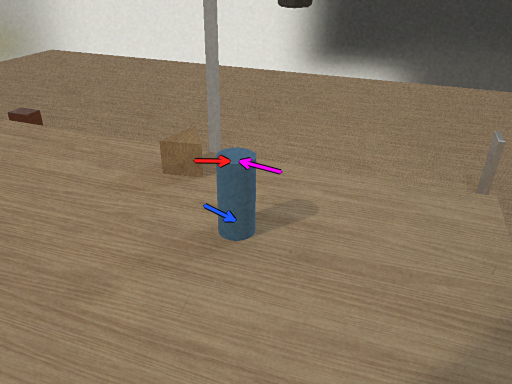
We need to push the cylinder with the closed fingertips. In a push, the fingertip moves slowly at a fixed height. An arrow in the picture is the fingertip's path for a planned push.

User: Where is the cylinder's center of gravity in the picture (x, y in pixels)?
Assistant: (236, 194)
